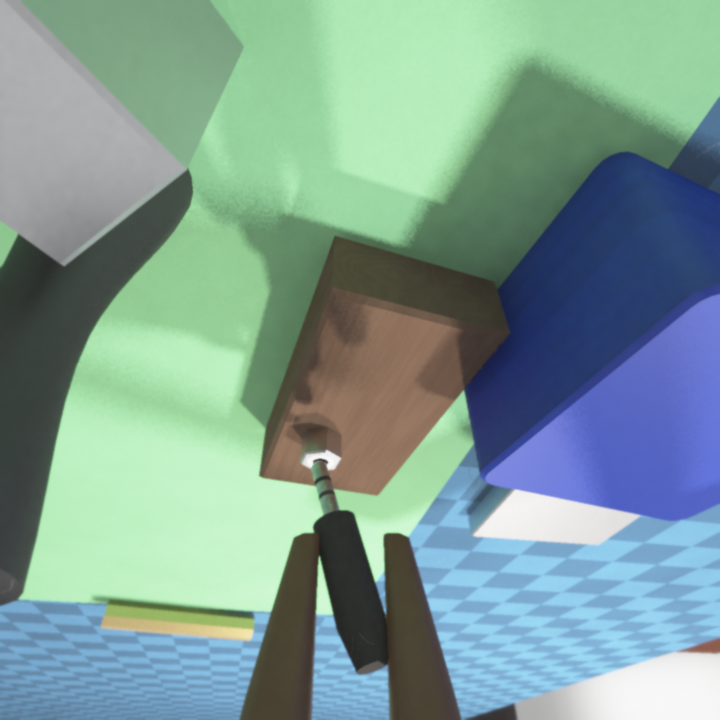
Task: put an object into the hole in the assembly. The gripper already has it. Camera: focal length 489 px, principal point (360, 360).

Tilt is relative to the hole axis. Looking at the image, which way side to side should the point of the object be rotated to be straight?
Right
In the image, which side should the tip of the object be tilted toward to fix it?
Right
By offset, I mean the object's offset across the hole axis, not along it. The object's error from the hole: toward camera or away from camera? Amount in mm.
Toward camera, 5.0 mm.
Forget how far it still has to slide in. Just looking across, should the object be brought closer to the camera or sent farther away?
farther away
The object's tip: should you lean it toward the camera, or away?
toward
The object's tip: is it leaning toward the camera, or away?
away
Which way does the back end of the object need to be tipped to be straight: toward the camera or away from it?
The back end needs to be tipped away from the camera.
